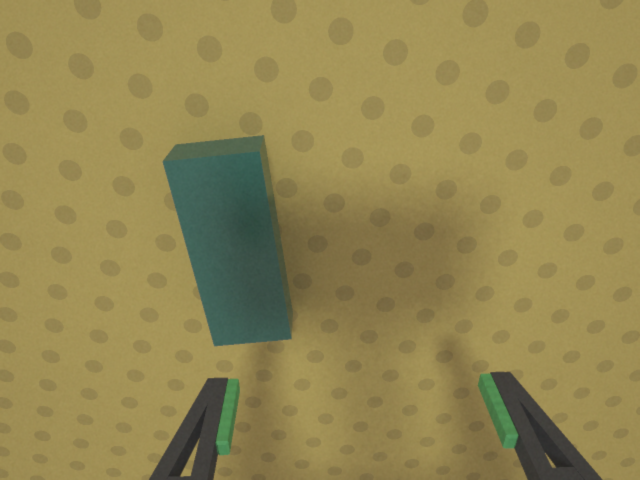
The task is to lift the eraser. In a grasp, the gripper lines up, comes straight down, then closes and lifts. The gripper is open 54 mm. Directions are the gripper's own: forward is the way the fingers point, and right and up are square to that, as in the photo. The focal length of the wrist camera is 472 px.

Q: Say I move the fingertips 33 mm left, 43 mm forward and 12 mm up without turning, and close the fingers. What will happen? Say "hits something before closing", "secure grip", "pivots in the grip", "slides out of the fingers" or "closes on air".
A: secure grip
